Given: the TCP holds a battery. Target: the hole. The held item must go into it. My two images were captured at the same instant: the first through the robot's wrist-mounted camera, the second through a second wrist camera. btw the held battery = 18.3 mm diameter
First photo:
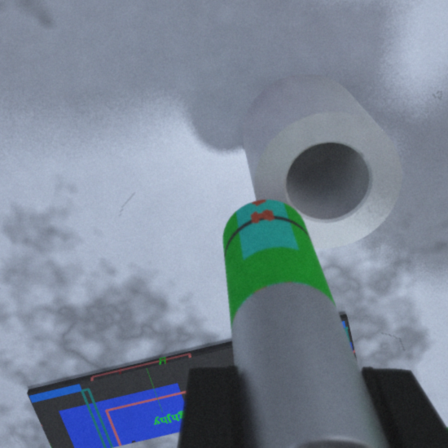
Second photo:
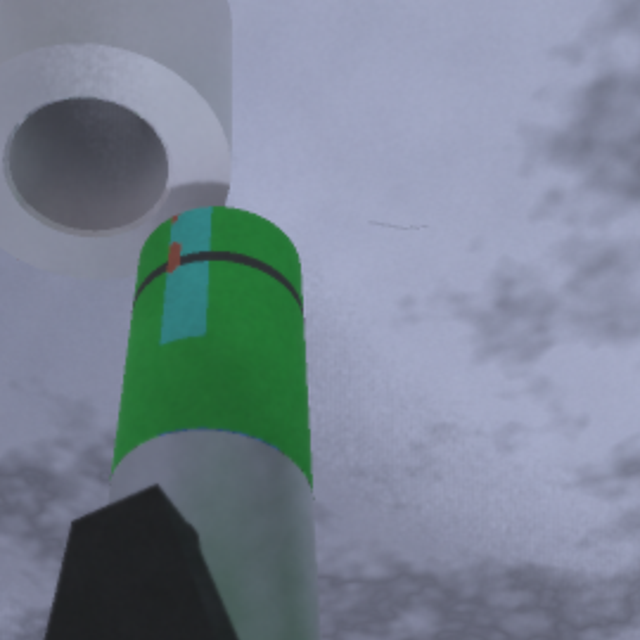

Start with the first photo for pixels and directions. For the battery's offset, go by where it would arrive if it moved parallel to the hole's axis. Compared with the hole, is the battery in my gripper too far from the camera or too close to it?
It's too far from the camera.
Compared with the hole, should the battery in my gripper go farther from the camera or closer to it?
It should go closer to the camera.
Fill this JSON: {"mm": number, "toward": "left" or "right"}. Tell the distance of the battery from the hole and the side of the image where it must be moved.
{"mm": 17, "toward": "right"}
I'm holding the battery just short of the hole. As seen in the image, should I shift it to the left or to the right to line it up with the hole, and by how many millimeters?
To the right, 17 mm
